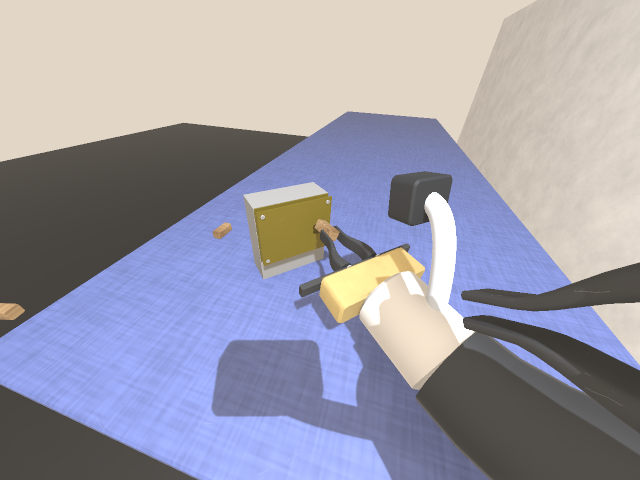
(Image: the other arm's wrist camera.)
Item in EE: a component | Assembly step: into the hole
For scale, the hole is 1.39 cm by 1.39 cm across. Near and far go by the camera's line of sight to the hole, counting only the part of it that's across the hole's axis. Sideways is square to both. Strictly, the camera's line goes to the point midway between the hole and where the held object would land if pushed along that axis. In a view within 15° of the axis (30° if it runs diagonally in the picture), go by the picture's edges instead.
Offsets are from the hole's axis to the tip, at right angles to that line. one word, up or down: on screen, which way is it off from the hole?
up
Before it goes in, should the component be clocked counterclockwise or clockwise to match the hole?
counterclockwise
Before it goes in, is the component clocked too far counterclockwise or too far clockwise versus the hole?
clockwise
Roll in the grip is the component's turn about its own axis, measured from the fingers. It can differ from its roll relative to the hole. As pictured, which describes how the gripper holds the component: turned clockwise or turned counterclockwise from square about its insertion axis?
It's held turned clockwise from square.
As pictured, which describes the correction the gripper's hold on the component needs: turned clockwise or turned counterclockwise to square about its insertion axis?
It needs to be turned counterclockwise.
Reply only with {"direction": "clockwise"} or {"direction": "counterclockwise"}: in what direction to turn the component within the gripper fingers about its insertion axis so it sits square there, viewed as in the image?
{"direction": "counterclockwise"}
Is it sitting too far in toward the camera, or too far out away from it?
Too far in toward the camera
